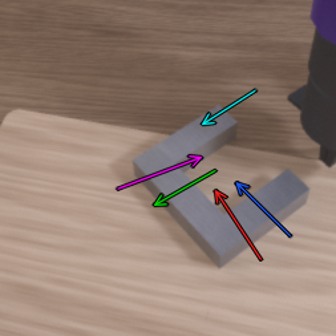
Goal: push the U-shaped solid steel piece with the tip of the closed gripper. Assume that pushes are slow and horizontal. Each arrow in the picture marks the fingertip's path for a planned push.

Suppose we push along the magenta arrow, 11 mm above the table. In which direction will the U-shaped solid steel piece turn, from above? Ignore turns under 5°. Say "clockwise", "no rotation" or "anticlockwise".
clockwise

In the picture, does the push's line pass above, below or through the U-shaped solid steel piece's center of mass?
Above it

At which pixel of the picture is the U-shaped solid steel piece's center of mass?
(211, 187)

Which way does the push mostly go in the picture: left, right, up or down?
right

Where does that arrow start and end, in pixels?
From (117, 188) to (200, 157)
